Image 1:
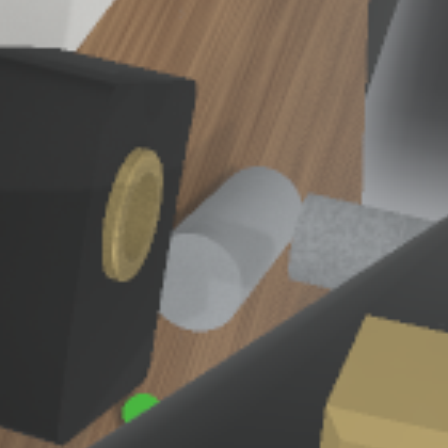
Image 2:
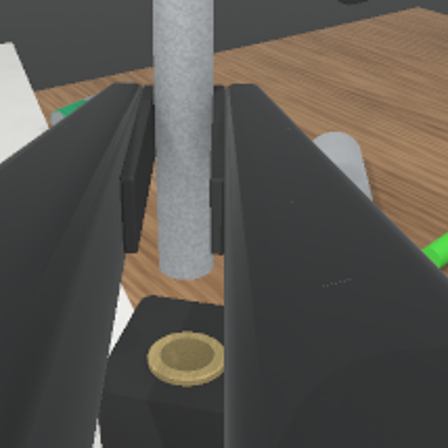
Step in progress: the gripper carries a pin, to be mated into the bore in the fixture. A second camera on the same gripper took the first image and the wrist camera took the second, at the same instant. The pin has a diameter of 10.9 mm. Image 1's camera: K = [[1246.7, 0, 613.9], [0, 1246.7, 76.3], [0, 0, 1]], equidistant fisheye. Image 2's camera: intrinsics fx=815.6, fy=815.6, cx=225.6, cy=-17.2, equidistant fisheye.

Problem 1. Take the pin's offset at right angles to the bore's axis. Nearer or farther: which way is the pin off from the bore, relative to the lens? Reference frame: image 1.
Farther

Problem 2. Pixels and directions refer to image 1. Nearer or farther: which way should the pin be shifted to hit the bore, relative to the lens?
Nearer
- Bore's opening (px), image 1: [140, 217]
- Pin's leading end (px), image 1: [300, 236]
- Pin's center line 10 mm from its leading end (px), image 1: [379, 254]
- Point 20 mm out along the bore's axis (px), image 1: [296, 255]
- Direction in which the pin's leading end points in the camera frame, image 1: [-0.98, -0.21, -0.05]
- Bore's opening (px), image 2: [187, 354]
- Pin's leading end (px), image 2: [186, 264]
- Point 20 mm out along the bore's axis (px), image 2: [185, 276]
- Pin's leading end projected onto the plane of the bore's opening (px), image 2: [187, 338]
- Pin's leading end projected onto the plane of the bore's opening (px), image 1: [155, 201]

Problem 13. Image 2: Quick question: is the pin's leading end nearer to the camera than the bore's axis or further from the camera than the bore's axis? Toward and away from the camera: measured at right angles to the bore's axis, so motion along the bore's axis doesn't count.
Further

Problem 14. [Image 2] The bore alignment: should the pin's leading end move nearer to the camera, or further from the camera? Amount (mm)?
Nearer, 5 mm
